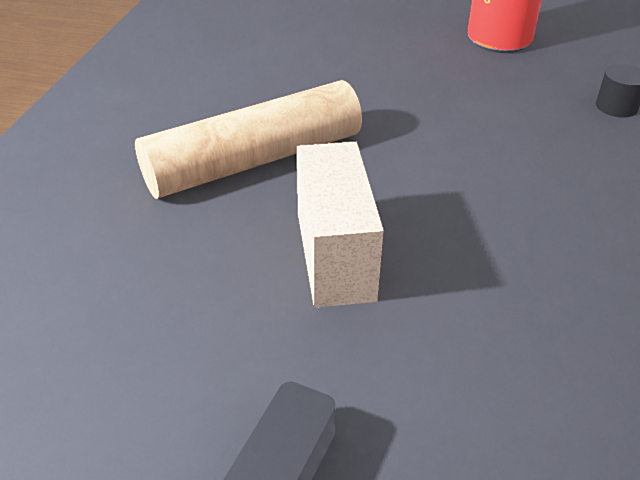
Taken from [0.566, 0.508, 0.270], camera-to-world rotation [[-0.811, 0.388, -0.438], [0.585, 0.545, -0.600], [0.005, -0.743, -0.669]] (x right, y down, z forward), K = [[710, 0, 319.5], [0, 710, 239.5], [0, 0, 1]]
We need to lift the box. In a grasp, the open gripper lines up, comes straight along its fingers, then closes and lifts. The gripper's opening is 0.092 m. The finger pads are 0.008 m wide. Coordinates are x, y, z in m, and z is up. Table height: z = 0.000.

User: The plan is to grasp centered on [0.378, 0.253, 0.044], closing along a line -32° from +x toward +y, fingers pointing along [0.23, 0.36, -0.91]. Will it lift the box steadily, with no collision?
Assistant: Yes
